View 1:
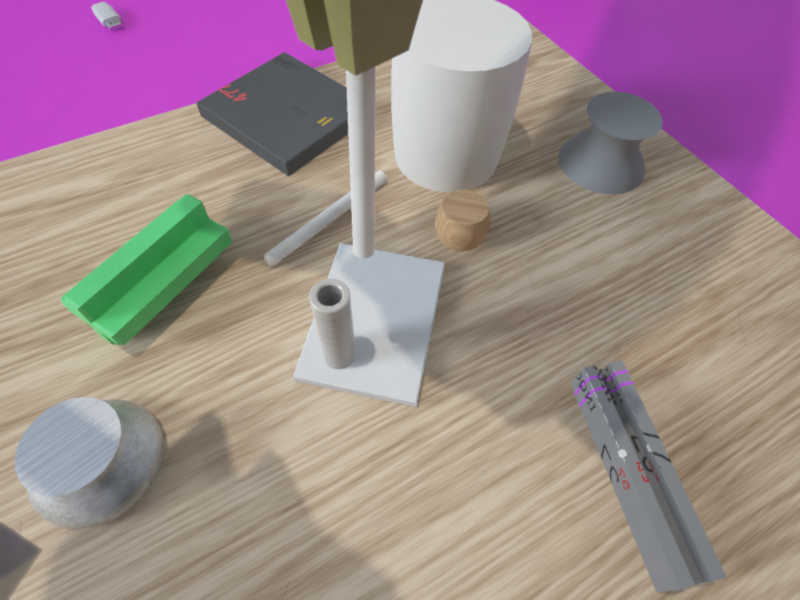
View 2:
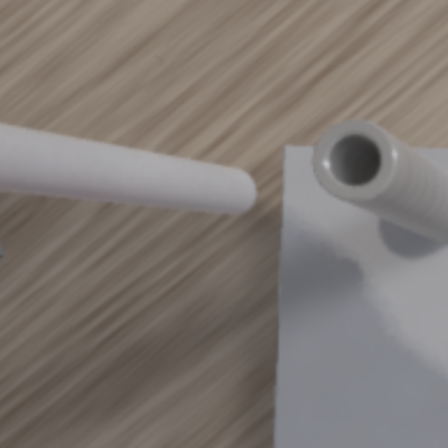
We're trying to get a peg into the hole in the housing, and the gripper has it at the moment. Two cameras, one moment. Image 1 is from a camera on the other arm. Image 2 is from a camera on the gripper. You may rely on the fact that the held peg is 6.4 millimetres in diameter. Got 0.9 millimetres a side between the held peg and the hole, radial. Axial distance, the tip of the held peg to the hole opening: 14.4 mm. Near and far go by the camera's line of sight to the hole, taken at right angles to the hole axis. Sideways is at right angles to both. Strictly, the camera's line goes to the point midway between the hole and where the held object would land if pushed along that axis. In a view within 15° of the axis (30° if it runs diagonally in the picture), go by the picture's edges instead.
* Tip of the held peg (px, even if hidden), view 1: [363, 252]
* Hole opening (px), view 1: [329, 294]
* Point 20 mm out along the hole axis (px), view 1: [323, 256]
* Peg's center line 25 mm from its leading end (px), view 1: [362, 186]
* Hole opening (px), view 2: [353, 159]
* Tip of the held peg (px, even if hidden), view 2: [236, 191]
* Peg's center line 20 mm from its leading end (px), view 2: [142, 178]
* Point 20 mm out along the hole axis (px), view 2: [288, 124]
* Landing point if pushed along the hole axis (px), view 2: [288, 210]
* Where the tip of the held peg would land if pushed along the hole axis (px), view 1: [365, 279]
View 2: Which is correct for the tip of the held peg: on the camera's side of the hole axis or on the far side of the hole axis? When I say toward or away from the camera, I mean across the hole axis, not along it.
Far side
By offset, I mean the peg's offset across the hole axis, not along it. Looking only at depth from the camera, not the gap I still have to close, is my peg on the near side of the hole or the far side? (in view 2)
It's on the far side.
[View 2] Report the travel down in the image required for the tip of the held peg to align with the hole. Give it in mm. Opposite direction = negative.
-11
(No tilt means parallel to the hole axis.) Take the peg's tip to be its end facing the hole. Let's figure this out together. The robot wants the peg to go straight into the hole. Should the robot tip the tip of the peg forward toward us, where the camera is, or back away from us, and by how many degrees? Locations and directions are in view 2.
Forward toward us, 3 degrees.
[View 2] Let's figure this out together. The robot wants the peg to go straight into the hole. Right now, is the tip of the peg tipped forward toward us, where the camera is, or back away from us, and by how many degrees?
Back away from us, 3 degrees.
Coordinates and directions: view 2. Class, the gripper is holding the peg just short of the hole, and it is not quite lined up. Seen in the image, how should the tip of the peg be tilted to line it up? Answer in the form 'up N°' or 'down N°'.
down 6°
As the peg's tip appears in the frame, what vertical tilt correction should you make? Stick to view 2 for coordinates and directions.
Tip tilted down
